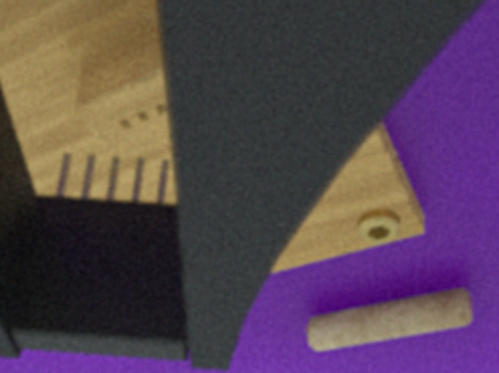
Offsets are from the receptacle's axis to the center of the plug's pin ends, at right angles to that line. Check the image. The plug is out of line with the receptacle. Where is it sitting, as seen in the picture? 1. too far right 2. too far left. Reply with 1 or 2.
2
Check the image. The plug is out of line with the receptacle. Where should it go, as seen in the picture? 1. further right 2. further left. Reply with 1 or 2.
1
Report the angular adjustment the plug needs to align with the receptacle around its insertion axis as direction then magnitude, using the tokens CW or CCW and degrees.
CCW 30
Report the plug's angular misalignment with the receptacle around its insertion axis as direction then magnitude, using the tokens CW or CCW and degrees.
CW 30
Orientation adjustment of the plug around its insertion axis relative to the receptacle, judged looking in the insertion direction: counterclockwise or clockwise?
counterclockwise
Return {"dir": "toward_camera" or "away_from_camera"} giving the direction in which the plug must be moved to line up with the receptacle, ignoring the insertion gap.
{"dir": "away_from_camera"}
